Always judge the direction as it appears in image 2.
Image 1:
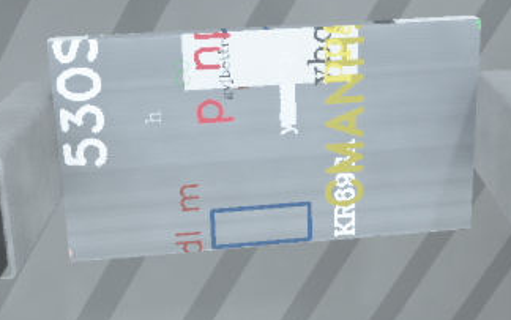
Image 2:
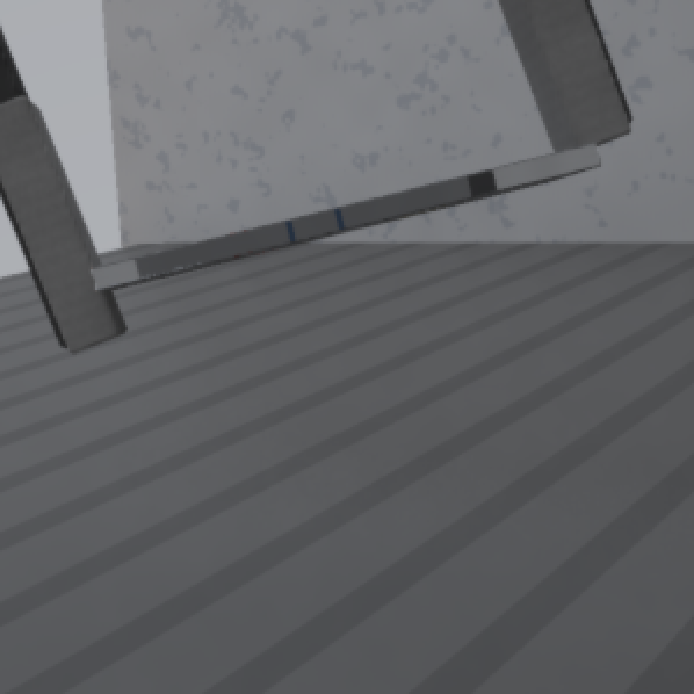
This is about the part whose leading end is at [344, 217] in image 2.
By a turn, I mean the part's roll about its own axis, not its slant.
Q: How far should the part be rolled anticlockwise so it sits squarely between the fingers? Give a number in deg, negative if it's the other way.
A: 8
